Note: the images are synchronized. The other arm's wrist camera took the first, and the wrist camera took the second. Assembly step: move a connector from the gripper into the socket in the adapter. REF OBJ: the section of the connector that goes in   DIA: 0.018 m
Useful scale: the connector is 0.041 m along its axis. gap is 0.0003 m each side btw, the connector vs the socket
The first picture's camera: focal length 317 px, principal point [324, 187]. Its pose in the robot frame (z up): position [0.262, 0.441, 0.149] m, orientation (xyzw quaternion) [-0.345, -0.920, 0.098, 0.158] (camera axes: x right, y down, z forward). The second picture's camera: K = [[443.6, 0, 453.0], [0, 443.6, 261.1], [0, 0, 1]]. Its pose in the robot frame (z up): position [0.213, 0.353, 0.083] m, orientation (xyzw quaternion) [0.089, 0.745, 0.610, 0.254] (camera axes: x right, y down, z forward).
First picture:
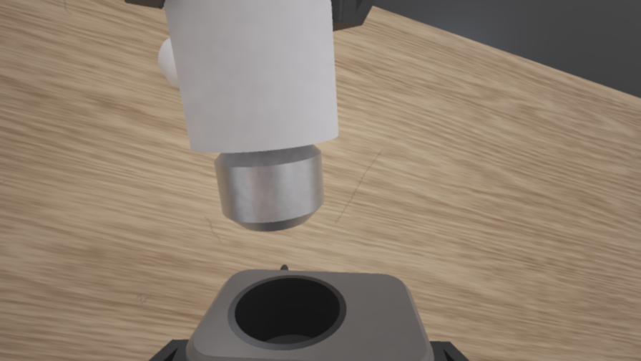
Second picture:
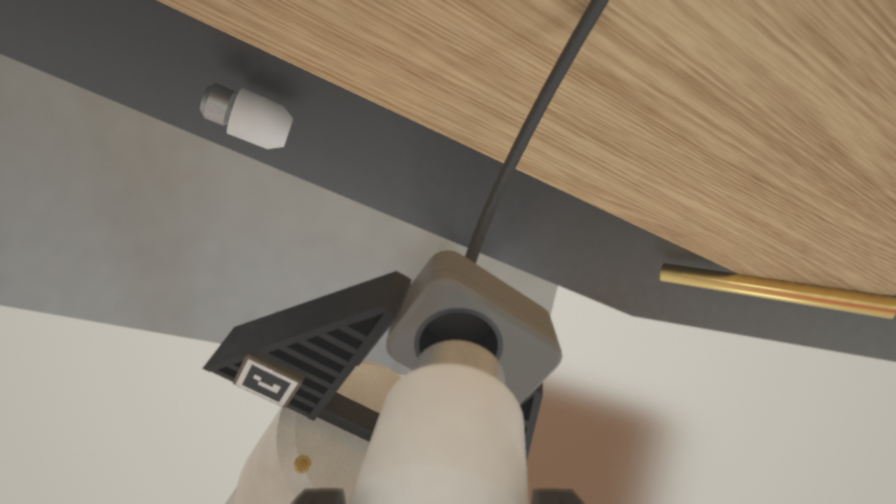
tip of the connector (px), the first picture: [276, 217]
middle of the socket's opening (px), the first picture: [288, 306]
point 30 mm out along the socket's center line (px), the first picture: [285, 137]
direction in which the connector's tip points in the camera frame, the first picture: [0.07, 0.96, 0.28]
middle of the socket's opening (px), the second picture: [458, 346]
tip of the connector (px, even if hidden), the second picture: [459, 371]
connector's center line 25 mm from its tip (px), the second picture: [444, 476]
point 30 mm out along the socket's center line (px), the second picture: [456, 449]
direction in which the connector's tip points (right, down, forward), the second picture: [0.10, -0.40, 0.91]
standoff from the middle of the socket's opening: 15.2 mm
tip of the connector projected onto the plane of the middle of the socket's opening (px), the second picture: [460, 327]
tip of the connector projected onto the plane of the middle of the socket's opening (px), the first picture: [278, 291]
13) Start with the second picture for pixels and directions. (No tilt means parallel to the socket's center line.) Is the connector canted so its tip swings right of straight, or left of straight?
Right
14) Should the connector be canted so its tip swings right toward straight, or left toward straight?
Left
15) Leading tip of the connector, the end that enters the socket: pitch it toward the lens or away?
Toward the lens
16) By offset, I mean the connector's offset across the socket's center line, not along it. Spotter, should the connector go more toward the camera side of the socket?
No
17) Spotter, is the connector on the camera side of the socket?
Yes
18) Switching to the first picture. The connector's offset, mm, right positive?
-1.8 mm
